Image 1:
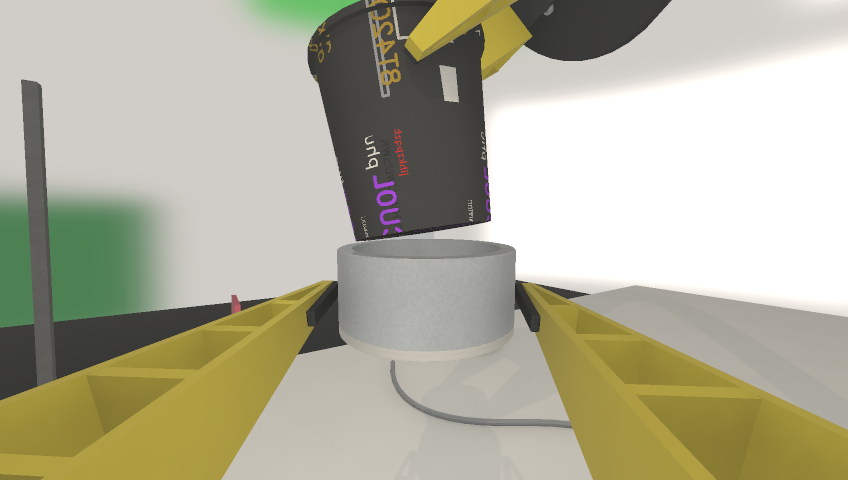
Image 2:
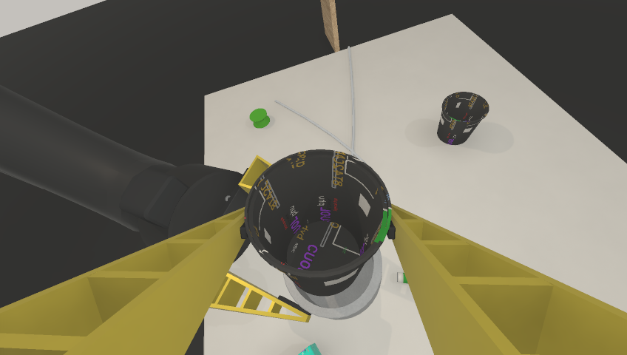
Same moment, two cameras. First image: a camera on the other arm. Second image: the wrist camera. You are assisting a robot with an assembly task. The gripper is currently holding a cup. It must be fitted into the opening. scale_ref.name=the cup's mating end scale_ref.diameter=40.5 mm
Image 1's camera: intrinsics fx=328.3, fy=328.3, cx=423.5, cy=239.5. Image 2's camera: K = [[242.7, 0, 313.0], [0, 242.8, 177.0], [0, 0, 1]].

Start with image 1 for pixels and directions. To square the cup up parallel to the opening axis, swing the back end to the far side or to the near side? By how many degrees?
near side, 5.6°
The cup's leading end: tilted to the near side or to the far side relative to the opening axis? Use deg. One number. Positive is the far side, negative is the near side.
-5.6
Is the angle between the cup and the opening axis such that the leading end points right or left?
right
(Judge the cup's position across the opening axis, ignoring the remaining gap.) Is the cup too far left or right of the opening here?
left
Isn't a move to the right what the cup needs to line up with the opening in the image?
Yes
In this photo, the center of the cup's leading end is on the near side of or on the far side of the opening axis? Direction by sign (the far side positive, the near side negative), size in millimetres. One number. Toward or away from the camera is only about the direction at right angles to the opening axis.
-4
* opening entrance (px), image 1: (426, 246)
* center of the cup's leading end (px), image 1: (423, 231)
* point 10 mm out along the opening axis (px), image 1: (426, 214)
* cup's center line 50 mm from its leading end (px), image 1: (398, 67)
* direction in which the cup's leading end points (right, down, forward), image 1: [0.15, 0.99, -0.01]
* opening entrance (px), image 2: (330, 260)
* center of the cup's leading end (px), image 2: (323, 254)
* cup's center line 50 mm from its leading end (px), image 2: (316, 205)
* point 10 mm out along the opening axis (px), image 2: (327, 256)
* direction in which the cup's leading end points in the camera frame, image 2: [0.08, 0.61, 0.79]
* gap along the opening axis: 5 mm
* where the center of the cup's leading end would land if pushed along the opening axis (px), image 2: (324, 256)
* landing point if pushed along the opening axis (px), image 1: (423, 247)
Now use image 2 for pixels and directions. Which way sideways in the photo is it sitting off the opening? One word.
left
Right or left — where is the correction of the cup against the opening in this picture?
Right
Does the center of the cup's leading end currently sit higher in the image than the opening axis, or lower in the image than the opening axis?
higher
